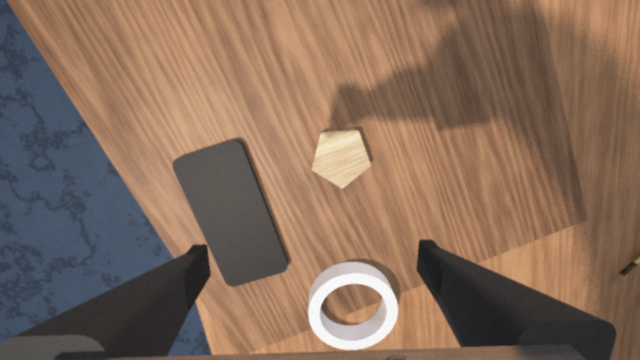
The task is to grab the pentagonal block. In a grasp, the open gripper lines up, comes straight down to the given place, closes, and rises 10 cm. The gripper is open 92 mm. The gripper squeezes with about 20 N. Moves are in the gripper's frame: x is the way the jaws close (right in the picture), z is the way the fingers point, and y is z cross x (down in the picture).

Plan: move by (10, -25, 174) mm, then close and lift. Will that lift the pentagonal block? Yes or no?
Yes

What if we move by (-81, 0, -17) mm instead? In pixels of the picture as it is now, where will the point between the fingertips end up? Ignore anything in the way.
(100, 286)

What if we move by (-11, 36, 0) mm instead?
(291, 326)

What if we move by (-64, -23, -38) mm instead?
(92, 257)
